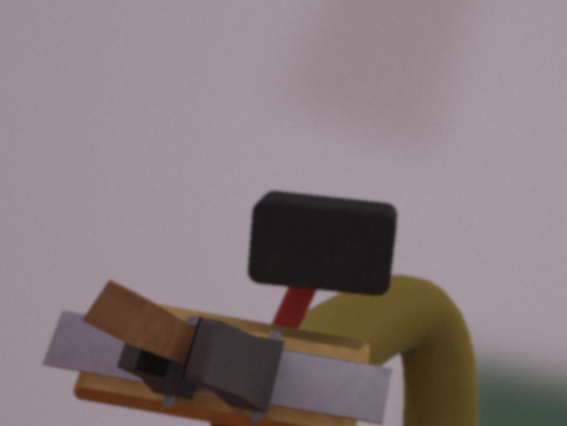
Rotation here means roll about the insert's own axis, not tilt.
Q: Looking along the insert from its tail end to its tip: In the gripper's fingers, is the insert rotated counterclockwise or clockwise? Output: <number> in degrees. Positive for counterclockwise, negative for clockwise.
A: +16
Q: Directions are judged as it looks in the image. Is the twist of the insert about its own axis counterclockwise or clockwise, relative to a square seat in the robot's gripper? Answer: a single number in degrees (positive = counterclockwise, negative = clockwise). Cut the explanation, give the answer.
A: -16
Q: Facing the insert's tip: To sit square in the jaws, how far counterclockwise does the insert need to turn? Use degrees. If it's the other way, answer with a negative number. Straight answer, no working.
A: +16
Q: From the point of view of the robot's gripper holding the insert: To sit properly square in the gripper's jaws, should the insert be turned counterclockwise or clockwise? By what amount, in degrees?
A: 16° clockwise
